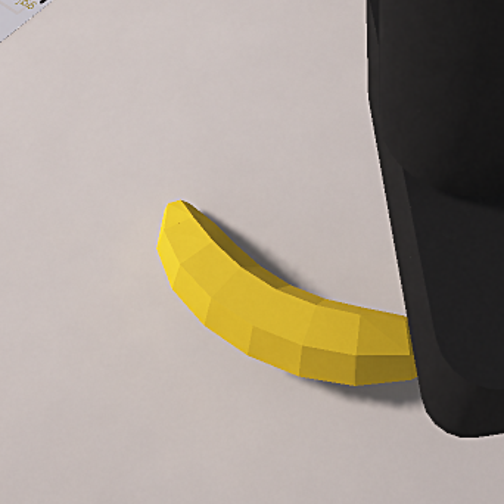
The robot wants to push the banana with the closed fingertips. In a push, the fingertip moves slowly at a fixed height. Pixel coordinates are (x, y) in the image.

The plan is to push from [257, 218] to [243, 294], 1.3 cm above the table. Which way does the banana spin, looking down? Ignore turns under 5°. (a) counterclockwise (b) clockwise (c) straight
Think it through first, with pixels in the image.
In the image, it goes mostly down.
The center of mass is at [278, 306].
The push's line passes left of the center of mass.
Pushing down, left of the center of mass, turns it counterclockwise.
Answer: a
